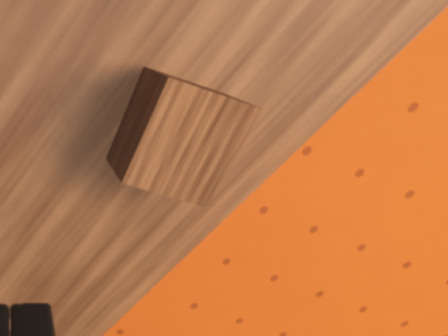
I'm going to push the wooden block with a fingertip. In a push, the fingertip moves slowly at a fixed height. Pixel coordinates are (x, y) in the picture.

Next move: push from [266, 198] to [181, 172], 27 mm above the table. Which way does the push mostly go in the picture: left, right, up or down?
left

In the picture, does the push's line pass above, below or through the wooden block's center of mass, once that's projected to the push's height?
Below it

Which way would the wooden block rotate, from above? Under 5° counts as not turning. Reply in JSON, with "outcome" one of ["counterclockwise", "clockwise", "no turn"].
{"outcome": "clockwise"}
